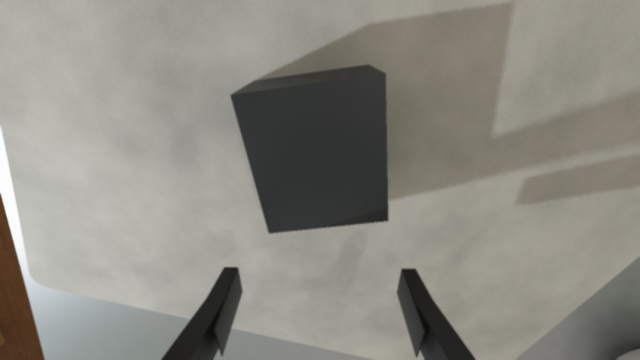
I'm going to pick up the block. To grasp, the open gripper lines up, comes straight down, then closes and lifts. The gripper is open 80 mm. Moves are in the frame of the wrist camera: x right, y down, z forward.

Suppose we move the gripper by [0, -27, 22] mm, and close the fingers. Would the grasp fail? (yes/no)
yes
